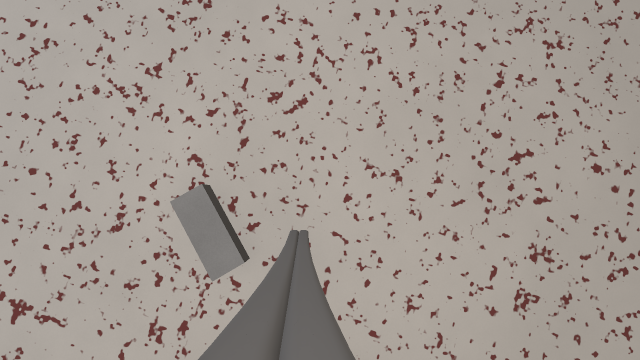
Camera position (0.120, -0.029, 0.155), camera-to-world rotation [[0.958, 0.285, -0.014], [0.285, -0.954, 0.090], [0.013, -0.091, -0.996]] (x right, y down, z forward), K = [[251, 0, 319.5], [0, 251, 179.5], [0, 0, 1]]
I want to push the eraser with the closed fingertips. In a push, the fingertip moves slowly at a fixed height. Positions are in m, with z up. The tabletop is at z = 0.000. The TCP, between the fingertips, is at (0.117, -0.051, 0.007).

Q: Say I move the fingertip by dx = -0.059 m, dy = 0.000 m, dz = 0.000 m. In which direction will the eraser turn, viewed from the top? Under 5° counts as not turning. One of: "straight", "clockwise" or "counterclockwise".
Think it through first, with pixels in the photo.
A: The push goes from (299, 237) to (202, 209).
In the photo, it goes mostly left.
The center of mass is at (211, 230).
The push's line passes above the center of mass.
Pushing left, above the center of mass, turns it counterclockwise.
Answer: counterclockwise

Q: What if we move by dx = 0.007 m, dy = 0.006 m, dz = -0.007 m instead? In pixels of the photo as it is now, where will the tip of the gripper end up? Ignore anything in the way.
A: (314, 229)
